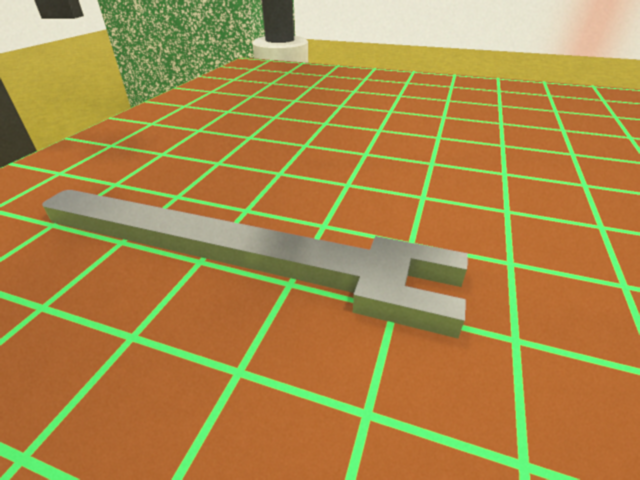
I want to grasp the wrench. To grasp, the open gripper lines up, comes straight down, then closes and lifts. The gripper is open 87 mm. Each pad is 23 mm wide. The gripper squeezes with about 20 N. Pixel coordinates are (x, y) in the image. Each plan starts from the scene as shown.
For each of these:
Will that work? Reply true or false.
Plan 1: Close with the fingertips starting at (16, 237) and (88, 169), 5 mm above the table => false
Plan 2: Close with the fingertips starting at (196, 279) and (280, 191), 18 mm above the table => false
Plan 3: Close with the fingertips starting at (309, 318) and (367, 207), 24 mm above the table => false
